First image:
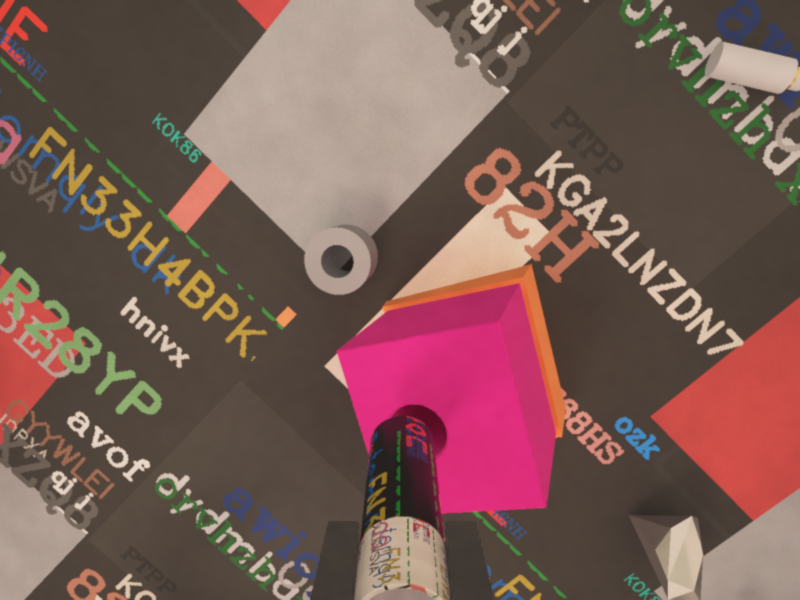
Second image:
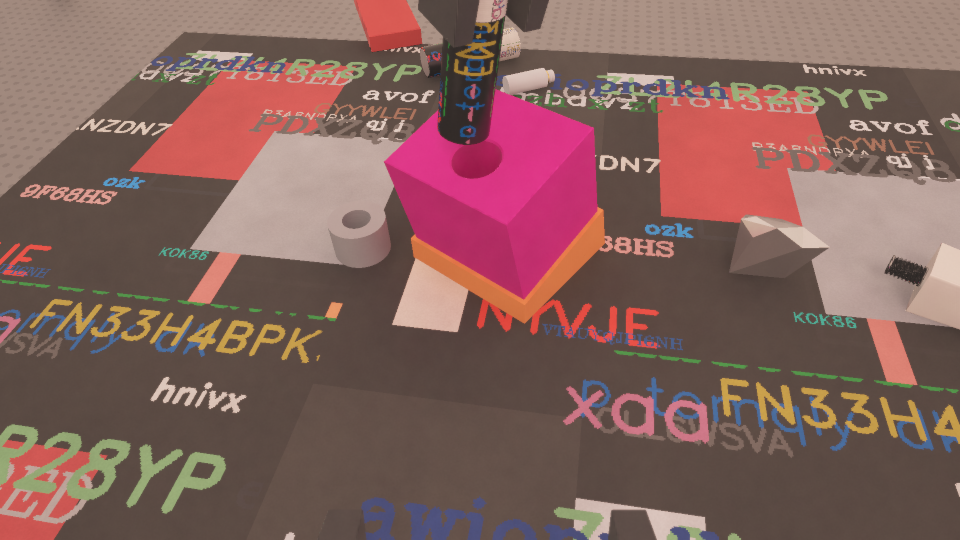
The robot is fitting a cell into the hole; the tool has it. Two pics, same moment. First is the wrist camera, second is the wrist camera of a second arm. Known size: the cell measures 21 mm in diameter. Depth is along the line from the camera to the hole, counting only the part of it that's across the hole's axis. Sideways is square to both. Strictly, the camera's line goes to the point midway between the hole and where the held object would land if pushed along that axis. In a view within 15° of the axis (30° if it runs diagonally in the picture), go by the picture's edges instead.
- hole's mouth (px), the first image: (417, 433)
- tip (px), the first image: (402, 443)
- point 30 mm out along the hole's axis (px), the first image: (388, 479)
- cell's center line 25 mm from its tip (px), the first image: (402, 491)
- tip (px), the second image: (463, 130)
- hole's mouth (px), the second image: (476, 157)
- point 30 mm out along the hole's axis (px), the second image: (461, 101)
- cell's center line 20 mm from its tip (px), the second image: (467, 85)
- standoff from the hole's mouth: 14 mm
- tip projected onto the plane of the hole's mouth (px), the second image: (470, 154)
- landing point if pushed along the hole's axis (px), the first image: (414, 424)

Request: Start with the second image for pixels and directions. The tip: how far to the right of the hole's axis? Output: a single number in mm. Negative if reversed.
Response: -2

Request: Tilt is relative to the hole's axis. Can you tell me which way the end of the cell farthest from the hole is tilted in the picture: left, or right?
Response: Right

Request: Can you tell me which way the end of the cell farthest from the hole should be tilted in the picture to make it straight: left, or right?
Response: Left

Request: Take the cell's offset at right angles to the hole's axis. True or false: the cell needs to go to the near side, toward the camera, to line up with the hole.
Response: True

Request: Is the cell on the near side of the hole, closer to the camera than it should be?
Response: No

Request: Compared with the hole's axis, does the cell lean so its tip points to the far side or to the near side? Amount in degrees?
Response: near side, 6 deg

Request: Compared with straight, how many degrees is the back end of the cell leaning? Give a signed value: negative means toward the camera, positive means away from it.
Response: +6°
